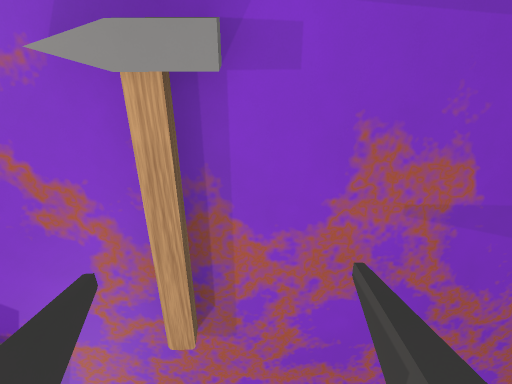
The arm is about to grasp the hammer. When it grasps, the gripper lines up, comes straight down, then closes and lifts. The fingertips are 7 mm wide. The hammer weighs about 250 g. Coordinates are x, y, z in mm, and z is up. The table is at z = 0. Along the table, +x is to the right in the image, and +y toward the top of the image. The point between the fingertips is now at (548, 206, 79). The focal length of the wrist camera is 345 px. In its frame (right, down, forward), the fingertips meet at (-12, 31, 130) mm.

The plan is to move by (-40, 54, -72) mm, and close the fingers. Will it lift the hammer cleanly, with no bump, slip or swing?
Yes.

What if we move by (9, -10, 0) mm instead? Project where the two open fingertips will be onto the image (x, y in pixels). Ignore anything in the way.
(124, 297) and (371, 287)

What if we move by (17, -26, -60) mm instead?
(175, 240) and (346, 234)
